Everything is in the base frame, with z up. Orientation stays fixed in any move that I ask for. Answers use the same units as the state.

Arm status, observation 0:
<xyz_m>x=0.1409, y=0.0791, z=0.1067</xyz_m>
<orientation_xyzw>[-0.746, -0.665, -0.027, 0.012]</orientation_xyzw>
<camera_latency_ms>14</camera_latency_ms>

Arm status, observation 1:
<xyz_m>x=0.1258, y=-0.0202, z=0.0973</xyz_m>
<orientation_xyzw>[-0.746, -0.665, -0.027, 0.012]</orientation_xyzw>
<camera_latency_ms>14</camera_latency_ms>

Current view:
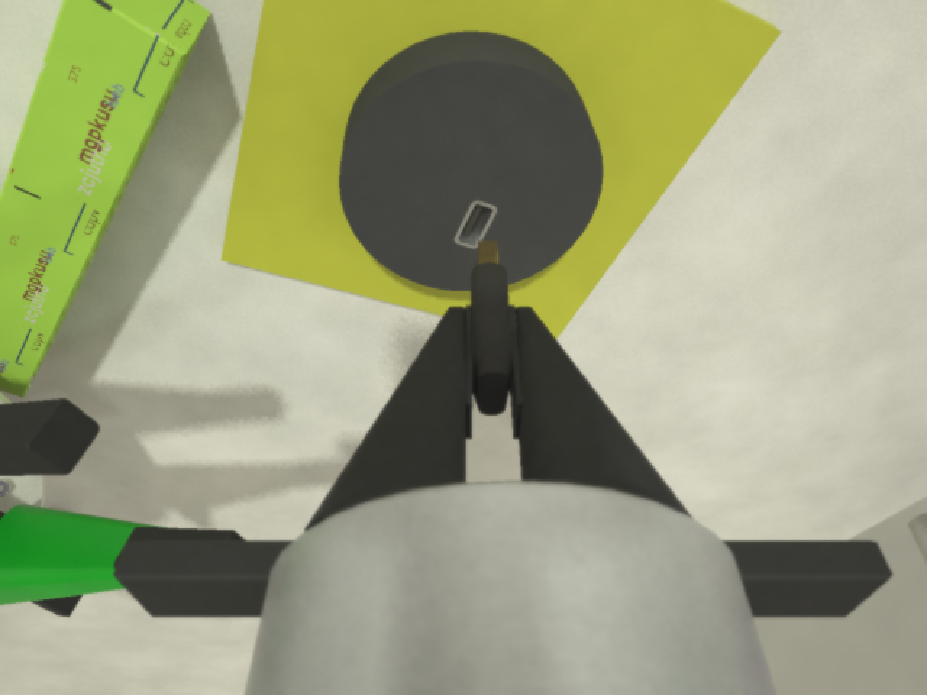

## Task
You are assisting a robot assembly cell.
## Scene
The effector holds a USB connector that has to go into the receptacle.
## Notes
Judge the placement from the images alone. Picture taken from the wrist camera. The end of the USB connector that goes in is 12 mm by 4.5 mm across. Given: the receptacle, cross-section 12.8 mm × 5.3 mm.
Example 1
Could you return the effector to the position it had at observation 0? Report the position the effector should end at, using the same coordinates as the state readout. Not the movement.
x=0.1409, y=0.0791, z=0.1067
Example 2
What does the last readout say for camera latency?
14 ms
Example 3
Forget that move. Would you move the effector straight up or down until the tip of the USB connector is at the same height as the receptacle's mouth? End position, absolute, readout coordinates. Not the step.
x=0.1258, y=-0.0202, z=0.0779
